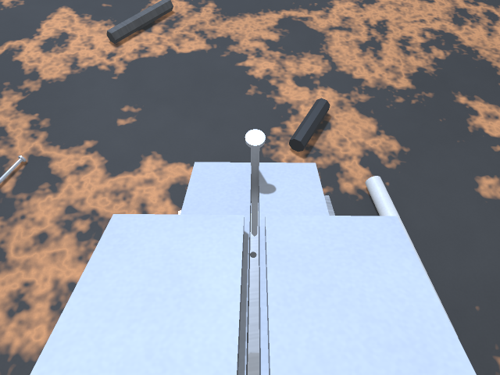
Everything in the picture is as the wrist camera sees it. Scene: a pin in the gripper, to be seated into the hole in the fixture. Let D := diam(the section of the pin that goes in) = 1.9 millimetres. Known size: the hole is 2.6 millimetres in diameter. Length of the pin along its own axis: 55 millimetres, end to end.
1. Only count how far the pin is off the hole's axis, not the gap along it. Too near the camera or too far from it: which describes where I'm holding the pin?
Too near the camera.
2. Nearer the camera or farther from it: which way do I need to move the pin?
Farther from it.
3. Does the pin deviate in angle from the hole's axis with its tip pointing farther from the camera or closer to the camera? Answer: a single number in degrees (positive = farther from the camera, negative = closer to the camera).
5
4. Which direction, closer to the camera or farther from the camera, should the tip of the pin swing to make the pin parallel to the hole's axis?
closer
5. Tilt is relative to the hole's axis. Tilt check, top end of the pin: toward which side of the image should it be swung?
Right
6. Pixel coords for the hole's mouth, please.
(253, 254)
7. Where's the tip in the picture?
(254, 236)
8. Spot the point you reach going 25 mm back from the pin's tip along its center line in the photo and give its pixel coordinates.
(254, 203)
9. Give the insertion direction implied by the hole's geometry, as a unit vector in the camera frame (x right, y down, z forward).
[-0.04, 0.55, 0.83]
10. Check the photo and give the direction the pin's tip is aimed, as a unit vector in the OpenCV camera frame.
[0.00, 0.49, 0.87]
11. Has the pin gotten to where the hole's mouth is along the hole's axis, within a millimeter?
no
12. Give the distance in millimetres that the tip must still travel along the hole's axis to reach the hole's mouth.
17.8 mm
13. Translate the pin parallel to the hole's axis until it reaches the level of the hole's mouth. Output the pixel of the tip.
(252, 256)
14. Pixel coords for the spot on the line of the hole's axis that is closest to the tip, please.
(255, 234)
